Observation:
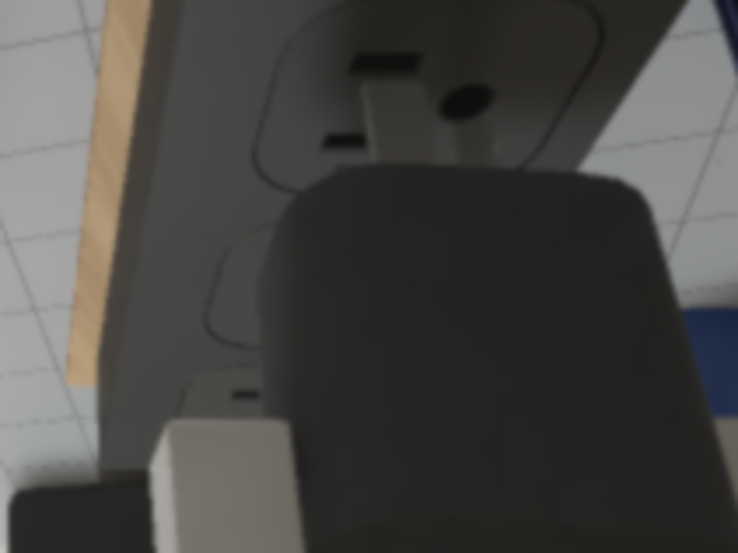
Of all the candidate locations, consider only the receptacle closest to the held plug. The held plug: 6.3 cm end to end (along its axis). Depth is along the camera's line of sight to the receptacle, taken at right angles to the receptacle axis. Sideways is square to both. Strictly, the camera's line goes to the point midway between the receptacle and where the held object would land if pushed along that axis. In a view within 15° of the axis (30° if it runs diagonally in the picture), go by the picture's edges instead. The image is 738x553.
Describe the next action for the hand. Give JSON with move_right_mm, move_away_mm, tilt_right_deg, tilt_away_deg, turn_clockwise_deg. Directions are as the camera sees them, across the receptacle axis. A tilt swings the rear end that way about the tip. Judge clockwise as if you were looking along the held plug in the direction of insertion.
{"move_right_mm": 0.1, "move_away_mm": -0.3, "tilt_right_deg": 0, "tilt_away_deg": 6, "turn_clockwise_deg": -2}
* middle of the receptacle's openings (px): (416, 104)
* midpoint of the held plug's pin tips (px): (419, 130)
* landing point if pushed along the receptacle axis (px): (415, 107)
